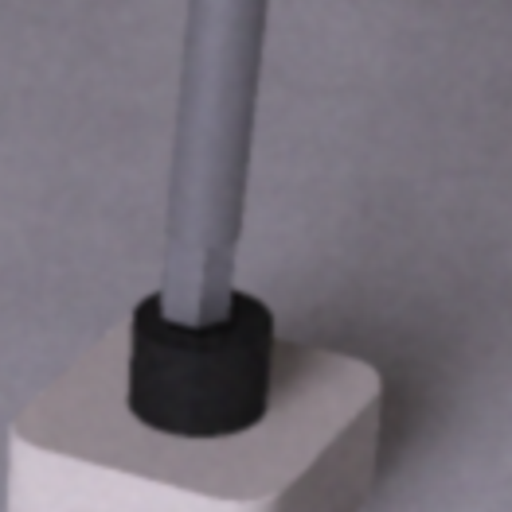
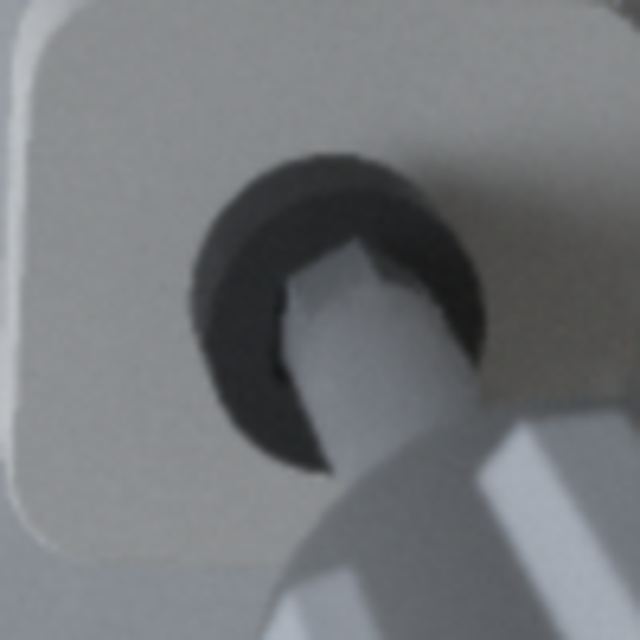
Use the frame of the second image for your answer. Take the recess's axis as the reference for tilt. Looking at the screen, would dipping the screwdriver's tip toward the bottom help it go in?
Yes
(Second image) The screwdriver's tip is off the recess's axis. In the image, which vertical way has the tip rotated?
Up
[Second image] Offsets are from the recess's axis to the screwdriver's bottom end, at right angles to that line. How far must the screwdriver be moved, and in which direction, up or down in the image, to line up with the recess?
1.2 mm down
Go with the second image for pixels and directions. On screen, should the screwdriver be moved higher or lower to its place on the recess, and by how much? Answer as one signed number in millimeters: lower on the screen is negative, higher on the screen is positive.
-1.2 mm
